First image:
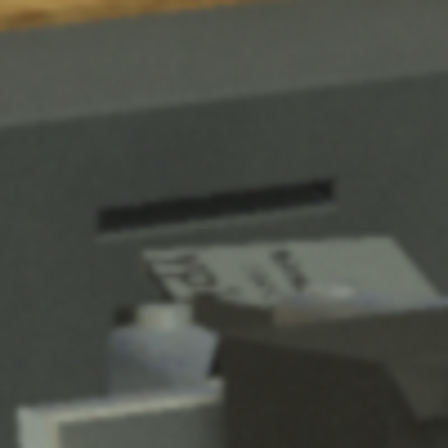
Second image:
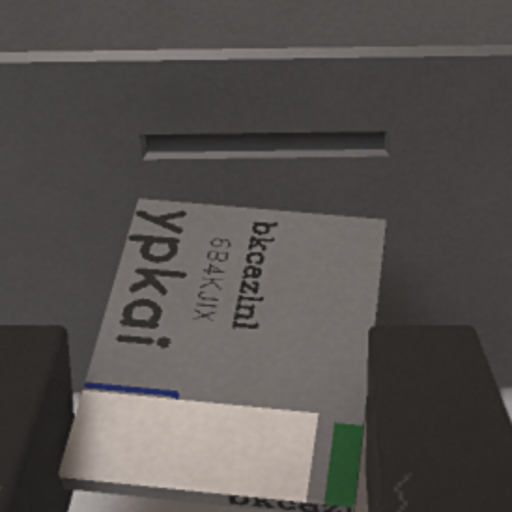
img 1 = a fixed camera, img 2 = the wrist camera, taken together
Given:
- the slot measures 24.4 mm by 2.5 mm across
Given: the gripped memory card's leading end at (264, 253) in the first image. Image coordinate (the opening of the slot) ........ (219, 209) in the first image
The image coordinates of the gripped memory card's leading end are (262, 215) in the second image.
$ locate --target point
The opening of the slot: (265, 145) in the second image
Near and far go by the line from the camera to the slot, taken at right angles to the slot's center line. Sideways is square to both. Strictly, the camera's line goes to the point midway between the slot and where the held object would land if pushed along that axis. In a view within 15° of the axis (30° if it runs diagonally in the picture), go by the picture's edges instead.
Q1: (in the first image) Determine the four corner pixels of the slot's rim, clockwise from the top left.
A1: (101, 212), (337, 181), (335, 205), (100, 237)
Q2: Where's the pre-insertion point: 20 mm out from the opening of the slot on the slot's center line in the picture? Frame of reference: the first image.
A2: (315, 298)
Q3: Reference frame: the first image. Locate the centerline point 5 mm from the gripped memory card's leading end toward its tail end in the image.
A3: (283, 277)
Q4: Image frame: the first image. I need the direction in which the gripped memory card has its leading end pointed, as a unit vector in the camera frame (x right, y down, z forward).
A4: [-0.24, -0.30, 0.92]
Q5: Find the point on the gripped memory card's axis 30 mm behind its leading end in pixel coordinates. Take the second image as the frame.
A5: (209, 477)
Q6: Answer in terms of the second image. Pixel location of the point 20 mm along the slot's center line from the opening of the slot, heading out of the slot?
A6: (260, 293)
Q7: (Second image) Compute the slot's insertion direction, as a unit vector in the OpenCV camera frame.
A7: [0.00, -0.71, 0.70]
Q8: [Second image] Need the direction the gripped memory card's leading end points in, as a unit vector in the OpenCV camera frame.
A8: [0.12, -0.71, 0.70]
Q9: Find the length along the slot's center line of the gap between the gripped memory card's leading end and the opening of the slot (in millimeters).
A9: 9.9 mm
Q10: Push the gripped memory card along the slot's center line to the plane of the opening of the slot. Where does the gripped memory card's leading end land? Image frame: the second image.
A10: (264, 146)
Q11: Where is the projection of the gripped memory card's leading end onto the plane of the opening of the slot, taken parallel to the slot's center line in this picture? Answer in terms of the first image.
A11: (218, 210)
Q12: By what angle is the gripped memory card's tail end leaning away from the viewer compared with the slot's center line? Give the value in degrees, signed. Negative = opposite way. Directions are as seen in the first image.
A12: -4.8
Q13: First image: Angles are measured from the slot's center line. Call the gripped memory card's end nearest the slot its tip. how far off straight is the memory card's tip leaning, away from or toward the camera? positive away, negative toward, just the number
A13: +4.8°
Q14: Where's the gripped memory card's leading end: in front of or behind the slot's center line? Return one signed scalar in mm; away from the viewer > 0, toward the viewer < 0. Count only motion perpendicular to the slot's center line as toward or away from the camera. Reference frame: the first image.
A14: 0.0
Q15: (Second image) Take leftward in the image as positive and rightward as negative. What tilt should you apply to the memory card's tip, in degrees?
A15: 6.8°
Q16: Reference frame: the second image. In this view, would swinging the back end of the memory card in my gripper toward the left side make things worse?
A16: Yes
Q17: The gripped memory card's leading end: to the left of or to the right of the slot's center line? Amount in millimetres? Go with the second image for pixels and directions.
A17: left, 0.1 mm
